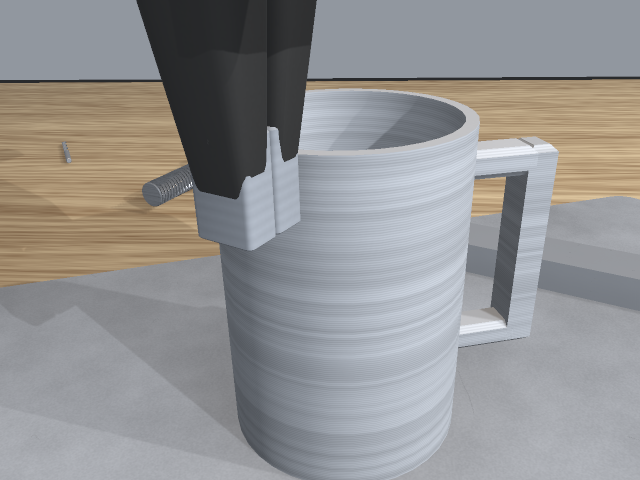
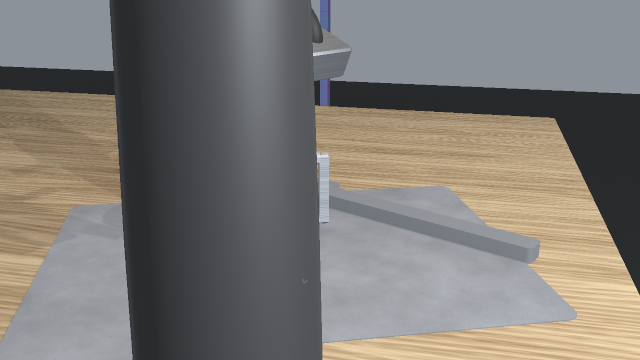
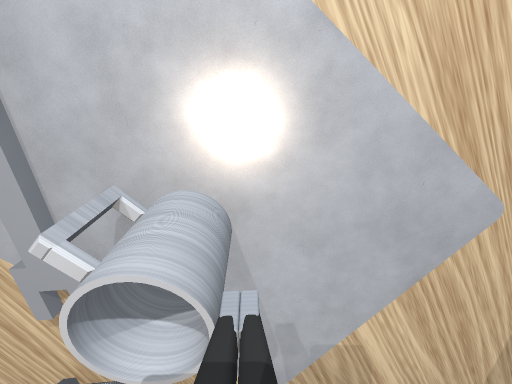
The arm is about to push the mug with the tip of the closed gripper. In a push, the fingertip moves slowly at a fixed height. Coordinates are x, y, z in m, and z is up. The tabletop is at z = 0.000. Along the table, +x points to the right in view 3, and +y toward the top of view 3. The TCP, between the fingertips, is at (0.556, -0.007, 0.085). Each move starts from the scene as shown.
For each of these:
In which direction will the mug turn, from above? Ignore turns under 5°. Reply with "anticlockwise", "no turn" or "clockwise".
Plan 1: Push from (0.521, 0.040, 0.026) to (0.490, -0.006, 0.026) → anticlockwise
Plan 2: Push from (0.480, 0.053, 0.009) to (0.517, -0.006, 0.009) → clockwise
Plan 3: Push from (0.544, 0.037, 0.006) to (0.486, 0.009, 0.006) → anticlockwise
